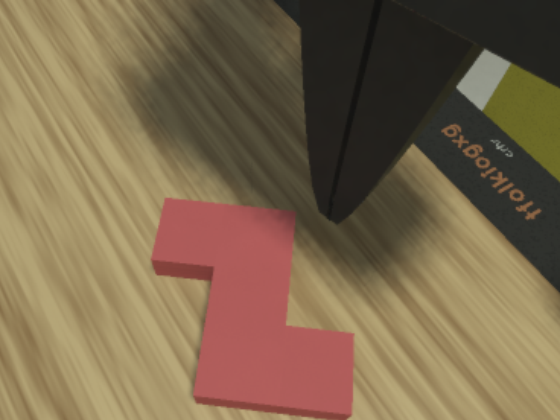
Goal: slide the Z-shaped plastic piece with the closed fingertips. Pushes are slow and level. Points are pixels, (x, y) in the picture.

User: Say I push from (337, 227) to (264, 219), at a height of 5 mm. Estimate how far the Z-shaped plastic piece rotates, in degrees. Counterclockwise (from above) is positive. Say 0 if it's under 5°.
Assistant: 18
